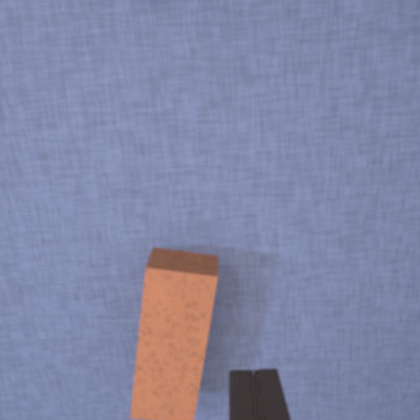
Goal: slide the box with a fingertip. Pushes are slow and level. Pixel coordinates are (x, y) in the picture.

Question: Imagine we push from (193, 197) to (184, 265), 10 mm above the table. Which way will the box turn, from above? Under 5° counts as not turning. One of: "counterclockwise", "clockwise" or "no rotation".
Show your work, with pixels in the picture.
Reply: In the picture, it goes mostly down.
The center of mass is at (173, 337). Projected to the push's height, it's at (174, 332).
The push's line passes through the center of mass.
Pushing down, through the center of mass, slides it with almost no turn.
Answer: no rotation
